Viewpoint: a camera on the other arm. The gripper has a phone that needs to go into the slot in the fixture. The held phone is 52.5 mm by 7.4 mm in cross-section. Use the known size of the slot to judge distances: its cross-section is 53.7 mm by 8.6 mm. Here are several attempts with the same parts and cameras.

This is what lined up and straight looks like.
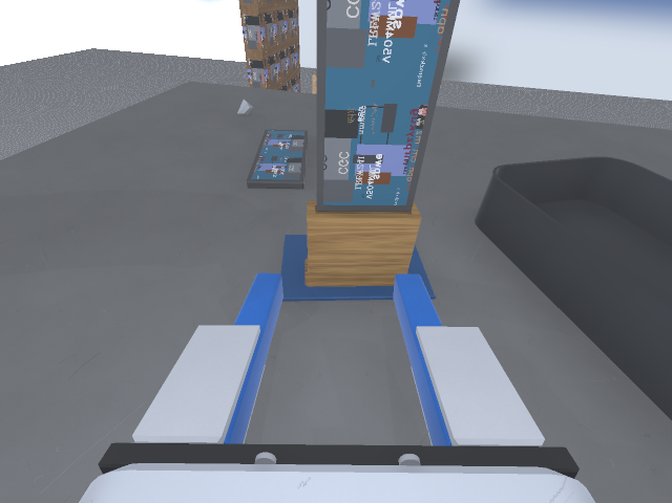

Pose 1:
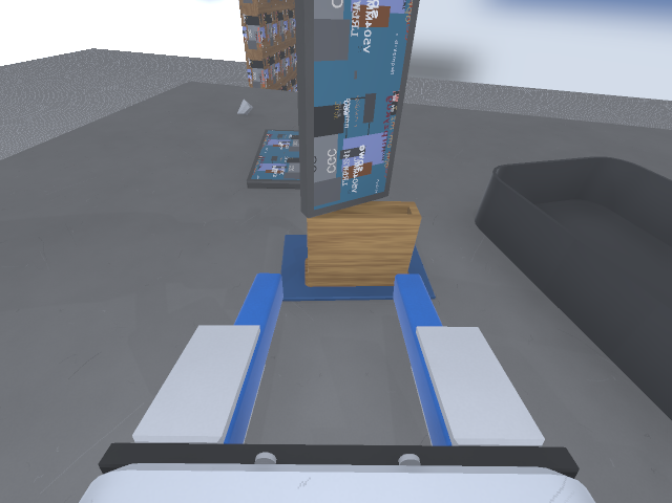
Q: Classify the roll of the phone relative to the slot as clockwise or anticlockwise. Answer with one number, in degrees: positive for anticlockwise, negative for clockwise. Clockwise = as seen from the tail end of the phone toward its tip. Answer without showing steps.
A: +28
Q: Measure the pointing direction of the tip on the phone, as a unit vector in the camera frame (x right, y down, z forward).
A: [-0.04, 0.79, 0.62]

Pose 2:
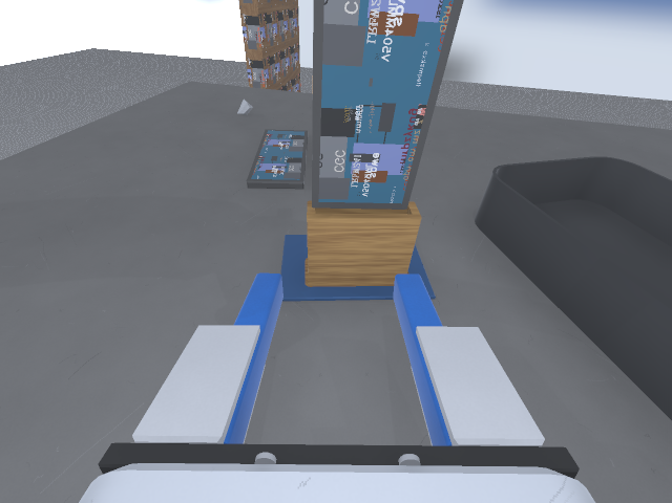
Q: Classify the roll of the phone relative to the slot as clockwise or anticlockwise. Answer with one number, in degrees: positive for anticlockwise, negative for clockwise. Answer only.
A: 0
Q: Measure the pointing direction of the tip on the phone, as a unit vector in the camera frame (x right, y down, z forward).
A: [-0.06, 0.71, 0.70]

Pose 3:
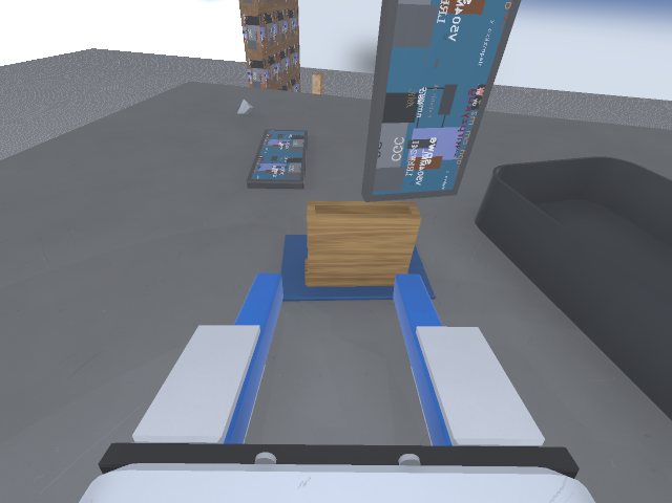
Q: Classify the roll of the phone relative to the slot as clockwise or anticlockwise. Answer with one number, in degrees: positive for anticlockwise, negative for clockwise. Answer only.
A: +8
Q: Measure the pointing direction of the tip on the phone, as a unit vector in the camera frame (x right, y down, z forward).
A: [-0.04, 0.76, 0.65]

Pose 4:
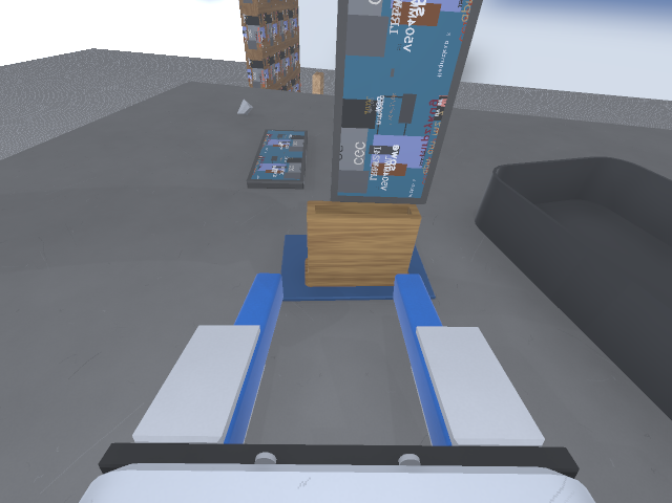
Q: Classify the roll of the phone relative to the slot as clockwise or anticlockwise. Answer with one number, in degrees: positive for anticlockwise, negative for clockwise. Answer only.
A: -2
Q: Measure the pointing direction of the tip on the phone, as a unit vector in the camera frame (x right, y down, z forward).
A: [-0.05, 0.74, 0.67]

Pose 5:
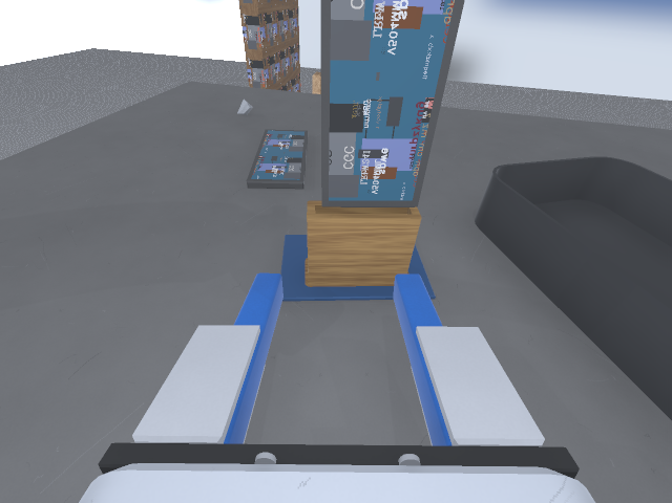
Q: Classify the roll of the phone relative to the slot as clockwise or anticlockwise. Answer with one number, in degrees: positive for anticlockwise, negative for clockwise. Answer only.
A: -1
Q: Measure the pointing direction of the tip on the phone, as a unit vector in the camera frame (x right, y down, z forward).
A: [-0.03, 0.76, 0.65]

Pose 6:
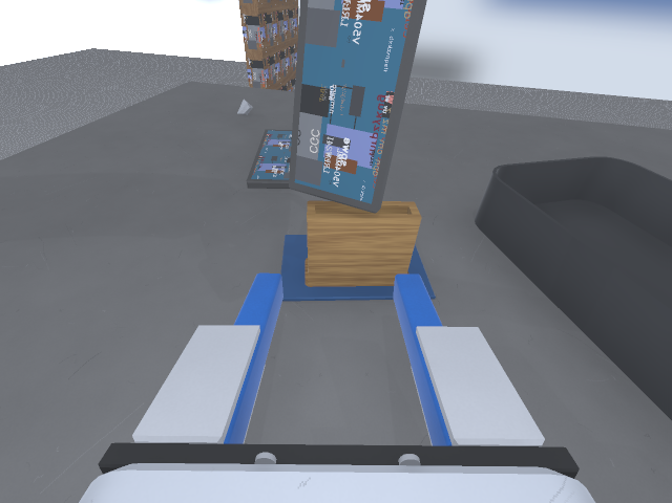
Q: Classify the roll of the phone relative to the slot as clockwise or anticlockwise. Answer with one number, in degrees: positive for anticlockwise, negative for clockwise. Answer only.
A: -27
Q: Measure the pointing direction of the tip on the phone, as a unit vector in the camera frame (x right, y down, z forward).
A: [-0.14, 0.86, 0.50]

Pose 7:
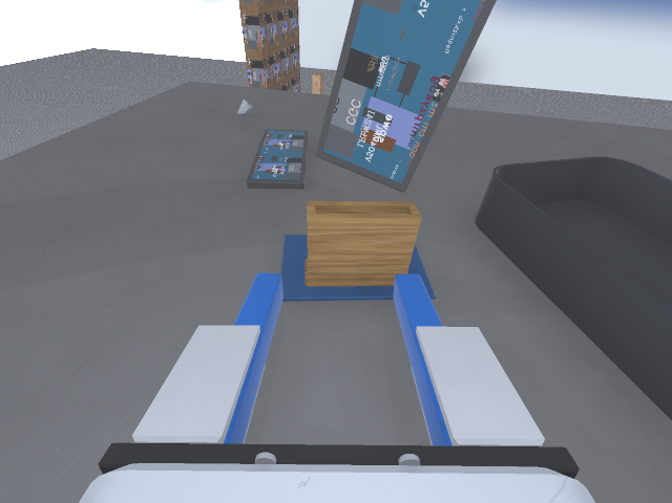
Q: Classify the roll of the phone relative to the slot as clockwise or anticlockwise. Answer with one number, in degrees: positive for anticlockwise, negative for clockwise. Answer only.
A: -22
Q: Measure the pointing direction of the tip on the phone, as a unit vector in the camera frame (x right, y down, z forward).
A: [-0.27, 0.74, 0.61]
